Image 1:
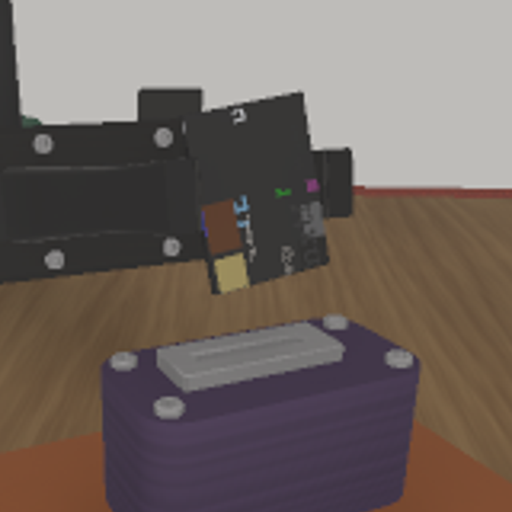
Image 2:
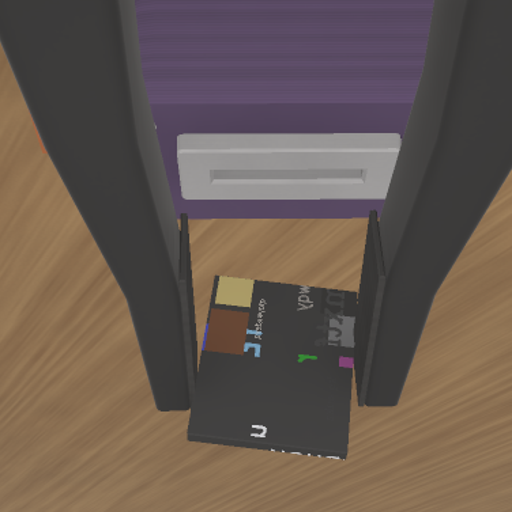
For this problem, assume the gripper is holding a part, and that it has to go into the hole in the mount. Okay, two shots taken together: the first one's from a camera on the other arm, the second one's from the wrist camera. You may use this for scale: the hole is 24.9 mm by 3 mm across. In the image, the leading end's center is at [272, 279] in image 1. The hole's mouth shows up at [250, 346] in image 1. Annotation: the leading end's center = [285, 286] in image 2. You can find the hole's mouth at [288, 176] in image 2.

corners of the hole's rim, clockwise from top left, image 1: [192, 354], [298, 334], [306, 339], [198, 359]
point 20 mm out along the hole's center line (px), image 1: [254, 251]
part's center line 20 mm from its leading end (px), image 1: [253, 171]
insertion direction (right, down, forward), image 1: [0.00, 0.91, 0.40]
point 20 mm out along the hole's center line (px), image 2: [290, 282]
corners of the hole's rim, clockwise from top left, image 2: [213, 171], [363, 171], [361, 181], [213, 182]
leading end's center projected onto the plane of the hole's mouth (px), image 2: [283, 201]
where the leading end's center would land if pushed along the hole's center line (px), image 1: [267, 360]
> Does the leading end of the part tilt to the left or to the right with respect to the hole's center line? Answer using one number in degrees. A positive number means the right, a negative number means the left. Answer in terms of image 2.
6
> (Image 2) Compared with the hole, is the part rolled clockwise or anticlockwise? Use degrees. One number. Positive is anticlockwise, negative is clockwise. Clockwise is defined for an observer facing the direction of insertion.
-2
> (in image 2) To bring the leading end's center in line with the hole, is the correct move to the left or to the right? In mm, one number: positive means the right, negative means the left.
0.8
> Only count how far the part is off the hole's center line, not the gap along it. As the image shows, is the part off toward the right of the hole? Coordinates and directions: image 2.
No
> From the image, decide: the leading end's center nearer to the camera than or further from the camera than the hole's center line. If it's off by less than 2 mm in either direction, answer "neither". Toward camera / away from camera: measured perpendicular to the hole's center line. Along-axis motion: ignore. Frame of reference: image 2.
further
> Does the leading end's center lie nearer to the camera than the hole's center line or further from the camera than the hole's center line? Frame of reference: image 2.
further
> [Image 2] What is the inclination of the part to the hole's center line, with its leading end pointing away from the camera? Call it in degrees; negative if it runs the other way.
14
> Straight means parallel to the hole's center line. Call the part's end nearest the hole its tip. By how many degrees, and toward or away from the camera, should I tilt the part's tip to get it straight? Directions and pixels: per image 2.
14 degrees, toward the camera.
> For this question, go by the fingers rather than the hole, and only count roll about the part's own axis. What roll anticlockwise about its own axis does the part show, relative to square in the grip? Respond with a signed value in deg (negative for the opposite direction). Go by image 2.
-3
